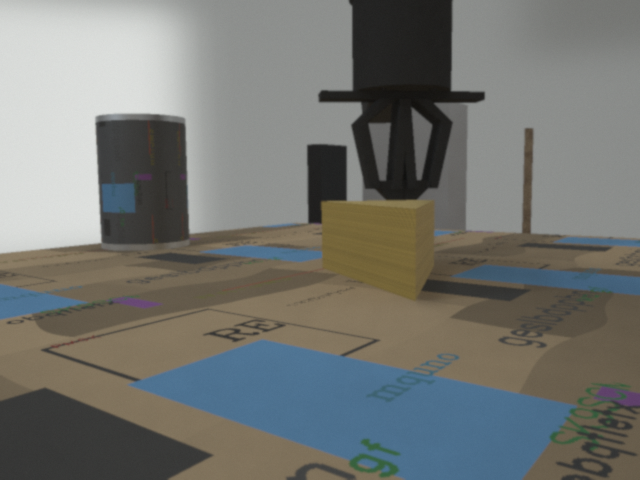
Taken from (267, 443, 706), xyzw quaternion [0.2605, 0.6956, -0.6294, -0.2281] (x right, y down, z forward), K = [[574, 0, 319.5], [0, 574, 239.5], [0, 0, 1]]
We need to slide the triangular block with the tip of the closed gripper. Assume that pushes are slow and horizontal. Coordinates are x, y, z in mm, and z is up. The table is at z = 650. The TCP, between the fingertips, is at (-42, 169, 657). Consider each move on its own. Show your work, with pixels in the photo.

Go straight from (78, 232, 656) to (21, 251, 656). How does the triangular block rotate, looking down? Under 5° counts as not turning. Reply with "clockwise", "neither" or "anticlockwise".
Center of mass: (388, 239)
Path: (333, 279) to (437, 271)
Looking along the push, its line passes 30 mm right of the center of mass.
Pushing on the right turns it counterclockwise.
Answer: anticlockwise

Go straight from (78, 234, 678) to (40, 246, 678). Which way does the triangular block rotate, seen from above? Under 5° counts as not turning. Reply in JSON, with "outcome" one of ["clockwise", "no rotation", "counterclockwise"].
Center of mass: (388, 239)
Path: (336, 236) to (406, 232)
Looking along the push, its line passes 31 mm right of the center of mass.
Pushing on the right turns it counterclockwise.
Answer: {"outcome": "counterclockwise"}

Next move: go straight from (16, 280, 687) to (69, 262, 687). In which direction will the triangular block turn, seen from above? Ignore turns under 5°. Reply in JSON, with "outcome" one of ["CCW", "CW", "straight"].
Center of mass: (388, 239)
Path: (490, 215) to (391, 219)
Looking along the push, its line passes 55 mm left of the center of mass.
Pushing on the left turns it clockwise.
Answer: {"outcome": "CW"}

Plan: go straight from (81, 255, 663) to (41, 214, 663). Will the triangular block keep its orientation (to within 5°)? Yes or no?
Center of mass: (388, 239)
Path: (362, 271) to (361, 255)
Looking along the push, its line passes 16 mm left of the center of mass.
The fingertip meets that side 65° from head-on, so it slides along it, and the force ends up near the center of mass.
Answer: Yes

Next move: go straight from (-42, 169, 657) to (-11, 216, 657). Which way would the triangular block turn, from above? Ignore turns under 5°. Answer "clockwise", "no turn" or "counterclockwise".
Center of mass: (388, 239)
Path: (400, 247) to (423, 257)
Looking along the push, its line passes 28 mm left of the center of mass.
Pushing on the left turns it clockwise.
Answer: clockwise

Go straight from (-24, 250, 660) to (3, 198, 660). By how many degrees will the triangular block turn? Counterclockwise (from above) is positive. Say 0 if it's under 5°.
Center of mass: (388, 239)
Path: (483, 255) to (387, 251)
Looking along the push, its line passes 28 mm right of the center of mass.
Pushing on the right turns it counterclockwise.
Answer: 39

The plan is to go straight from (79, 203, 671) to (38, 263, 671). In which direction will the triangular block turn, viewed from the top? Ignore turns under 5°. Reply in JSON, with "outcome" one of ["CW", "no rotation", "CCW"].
Center of mass: (388, 239)
Path: (297, 246) to (435, 249)
Looking along the push, its line passes 37 mm right of the center of mass.
Pushing on the right turns it counterclockwise.
Answer: {"outcome": "CCW"}
